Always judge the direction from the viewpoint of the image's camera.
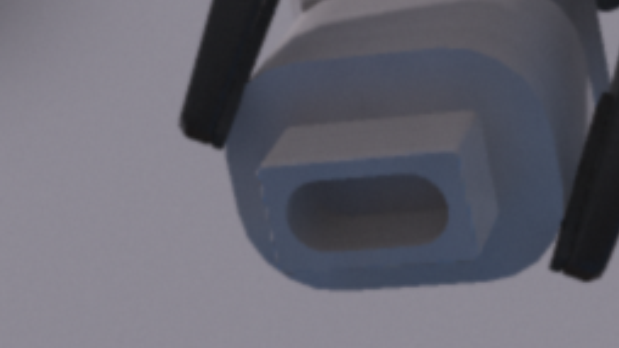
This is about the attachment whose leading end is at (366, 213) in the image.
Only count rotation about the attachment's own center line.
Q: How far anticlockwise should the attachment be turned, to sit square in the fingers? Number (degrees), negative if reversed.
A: -29.2
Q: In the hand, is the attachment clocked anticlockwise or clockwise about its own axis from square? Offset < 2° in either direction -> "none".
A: anticlockwise
